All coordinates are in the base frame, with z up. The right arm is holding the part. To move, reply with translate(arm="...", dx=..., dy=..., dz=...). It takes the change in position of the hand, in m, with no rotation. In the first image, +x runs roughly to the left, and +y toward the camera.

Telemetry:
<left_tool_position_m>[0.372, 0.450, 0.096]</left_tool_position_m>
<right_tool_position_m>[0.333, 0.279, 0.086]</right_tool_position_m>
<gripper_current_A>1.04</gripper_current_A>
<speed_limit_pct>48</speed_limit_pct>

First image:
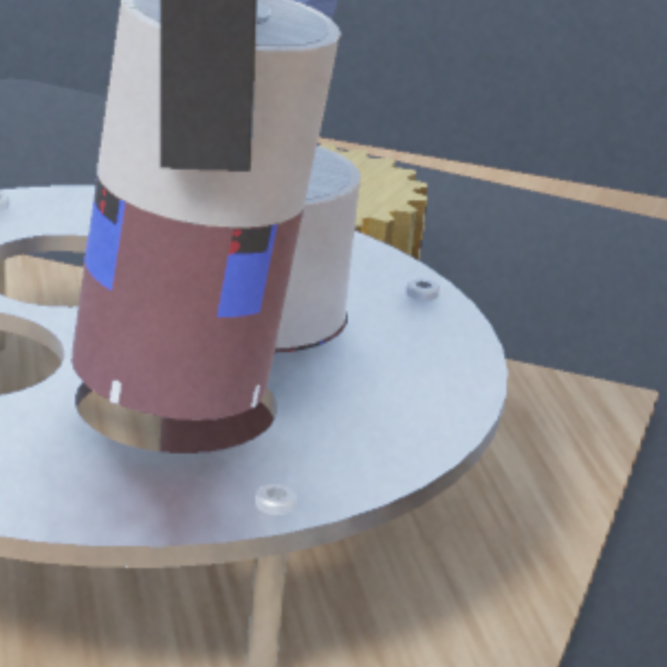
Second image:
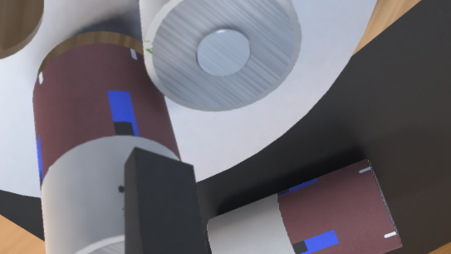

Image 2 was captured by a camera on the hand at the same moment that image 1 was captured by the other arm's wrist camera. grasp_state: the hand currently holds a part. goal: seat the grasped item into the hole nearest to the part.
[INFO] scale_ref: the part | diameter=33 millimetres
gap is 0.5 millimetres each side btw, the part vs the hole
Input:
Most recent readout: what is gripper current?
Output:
1.04 A

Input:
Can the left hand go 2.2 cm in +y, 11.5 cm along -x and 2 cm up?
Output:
translate(arm="left", dx=-0.115, dy=0.022, dz=0.020)

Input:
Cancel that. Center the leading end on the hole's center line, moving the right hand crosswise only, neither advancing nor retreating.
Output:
translate(arm="right", dx=-0.001, dy=0.001, dz=0.000)
